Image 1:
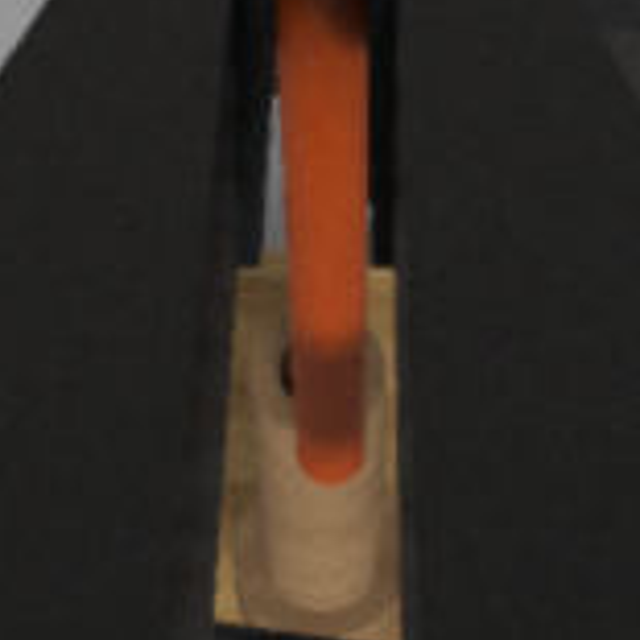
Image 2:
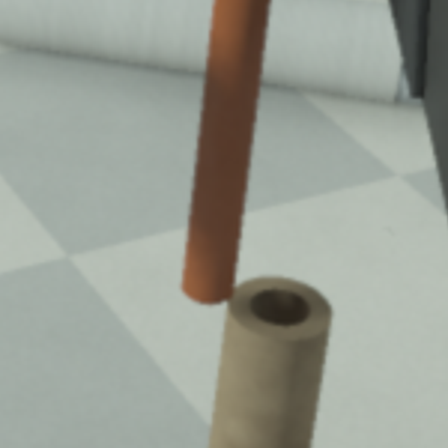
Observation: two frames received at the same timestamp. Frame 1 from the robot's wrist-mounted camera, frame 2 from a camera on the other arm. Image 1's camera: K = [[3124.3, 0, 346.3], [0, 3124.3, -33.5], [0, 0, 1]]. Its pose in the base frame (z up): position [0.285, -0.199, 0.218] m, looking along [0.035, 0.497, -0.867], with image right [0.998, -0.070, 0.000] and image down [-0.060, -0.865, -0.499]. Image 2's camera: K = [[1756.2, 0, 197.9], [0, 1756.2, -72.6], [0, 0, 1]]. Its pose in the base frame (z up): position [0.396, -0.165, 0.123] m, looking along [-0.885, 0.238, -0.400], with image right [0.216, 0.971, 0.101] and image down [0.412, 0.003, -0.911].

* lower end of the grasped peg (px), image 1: (330, 453)
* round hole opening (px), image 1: (318, 370)
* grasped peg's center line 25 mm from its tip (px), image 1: (327, 279)
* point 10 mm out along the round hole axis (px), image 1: (316, 303)
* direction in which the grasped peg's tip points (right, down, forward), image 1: [0.00, 0.50, 0.87]
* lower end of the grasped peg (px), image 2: (207, 292)
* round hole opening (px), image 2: (280, 307)
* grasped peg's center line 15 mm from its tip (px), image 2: (227, 121)
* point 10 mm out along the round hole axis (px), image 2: (295, 198)
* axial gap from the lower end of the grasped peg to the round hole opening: 2.0 mm
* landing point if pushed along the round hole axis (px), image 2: (204, 314)
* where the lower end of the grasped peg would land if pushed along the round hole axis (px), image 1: (331, 466)
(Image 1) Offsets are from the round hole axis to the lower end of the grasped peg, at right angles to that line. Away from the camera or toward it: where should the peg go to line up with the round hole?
Away from it
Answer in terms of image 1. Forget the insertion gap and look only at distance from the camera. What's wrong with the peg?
Too close to the camera.
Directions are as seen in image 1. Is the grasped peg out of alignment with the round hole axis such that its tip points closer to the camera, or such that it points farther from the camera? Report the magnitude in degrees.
0°
